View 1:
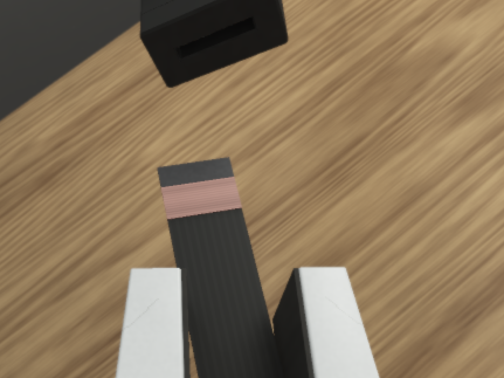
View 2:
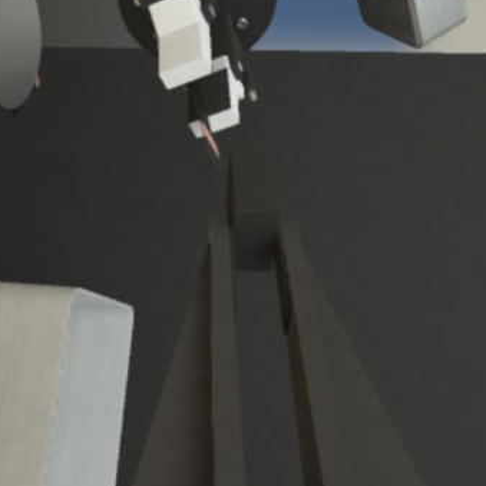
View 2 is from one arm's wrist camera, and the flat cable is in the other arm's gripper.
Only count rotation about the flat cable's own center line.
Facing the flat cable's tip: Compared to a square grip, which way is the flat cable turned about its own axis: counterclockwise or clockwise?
clockwise

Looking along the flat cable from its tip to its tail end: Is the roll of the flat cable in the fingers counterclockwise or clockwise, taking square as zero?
clockwise
